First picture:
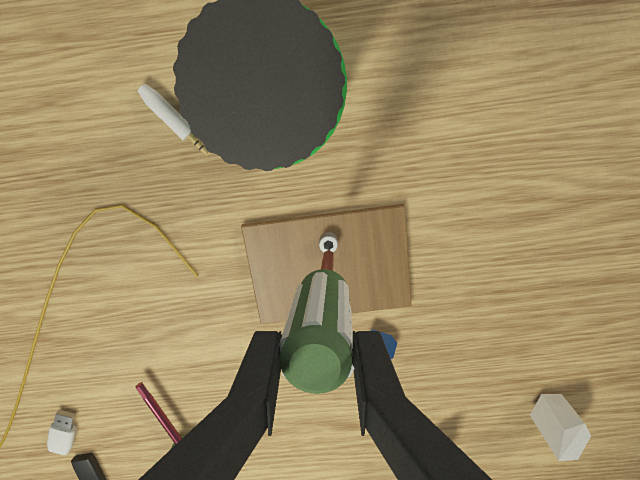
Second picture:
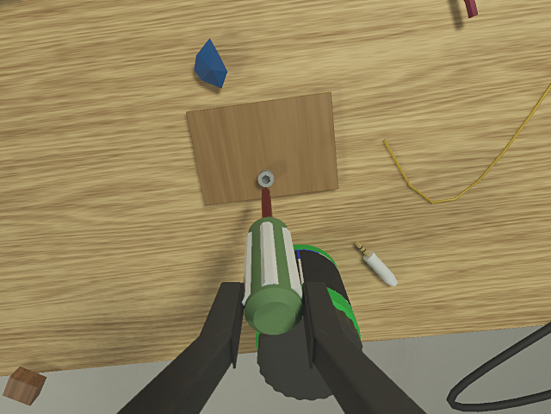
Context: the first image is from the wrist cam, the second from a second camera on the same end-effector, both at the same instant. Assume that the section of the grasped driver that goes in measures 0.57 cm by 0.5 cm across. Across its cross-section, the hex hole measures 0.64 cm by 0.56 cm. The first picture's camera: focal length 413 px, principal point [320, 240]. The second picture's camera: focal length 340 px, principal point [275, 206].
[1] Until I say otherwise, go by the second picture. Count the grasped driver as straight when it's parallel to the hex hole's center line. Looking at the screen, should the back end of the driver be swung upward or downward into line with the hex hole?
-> upward
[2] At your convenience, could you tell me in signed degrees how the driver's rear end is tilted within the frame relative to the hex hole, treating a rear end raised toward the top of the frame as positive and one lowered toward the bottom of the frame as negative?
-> -6°
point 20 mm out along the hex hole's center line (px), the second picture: [265, 187]
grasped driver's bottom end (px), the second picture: [265, 191]
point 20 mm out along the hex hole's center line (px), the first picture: [329, 257]
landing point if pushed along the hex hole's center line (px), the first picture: [327, 241]
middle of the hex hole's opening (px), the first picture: [328, 245]
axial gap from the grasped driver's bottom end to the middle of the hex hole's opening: 22 mm
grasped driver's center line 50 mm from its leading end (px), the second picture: [268, 229]
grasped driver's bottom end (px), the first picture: [328, 254]
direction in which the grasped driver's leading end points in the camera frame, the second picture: [-0.05, -0.40, 0.91]
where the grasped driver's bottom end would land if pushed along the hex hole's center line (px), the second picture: [266, 183]
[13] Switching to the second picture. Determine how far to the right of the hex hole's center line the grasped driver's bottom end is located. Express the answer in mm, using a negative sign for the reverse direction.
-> 0
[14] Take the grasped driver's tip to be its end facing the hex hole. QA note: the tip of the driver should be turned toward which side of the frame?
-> Right
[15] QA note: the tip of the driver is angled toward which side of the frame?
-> Left
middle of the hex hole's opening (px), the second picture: [265, 179]
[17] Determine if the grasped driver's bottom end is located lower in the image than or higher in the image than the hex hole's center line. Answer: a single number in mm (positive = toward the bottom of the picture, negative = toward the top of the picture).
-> 2
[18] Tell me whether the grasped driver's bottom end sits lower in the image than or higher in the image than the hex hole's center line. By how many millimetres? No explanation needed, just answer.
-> lower, 2 mm
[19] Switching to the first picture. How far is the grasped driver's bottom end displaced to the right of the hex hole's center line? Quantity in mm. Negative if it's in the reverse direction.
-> 0
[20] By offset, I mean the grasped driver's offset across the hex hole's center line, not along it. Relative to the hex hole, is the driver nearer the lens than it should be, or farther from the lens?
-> Nearer
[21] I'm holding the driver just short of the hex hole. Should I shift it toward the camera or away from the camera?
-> I should shift it away from the camera.
